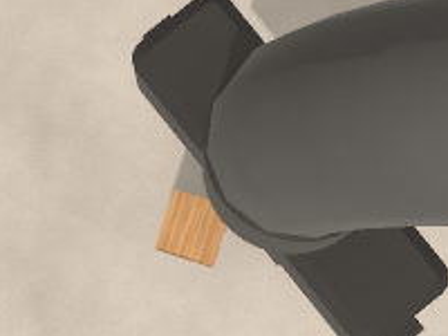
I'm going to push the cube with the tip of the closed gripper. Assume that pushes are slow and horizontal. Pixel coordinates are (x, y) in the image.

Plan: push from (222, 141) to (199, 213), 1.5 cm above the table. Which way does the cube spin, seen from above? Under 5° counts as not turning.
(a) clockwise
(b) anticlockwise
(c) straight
c
